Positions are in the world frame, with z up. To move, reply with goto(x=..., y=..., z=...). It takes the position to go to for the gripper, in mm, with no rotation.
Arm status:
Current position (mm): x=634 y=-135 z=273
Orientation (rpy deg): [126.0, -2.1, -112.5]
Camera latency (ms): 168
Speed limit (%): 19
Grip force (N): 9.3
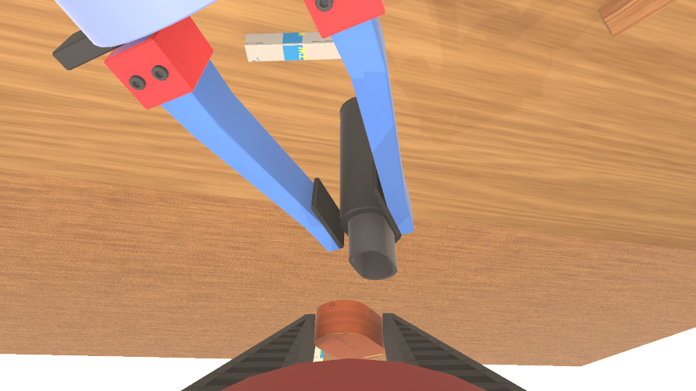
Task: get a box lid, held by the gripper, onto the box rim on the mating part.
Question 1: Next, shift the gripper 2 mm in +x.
goto(x=636, y=-135, z=273)
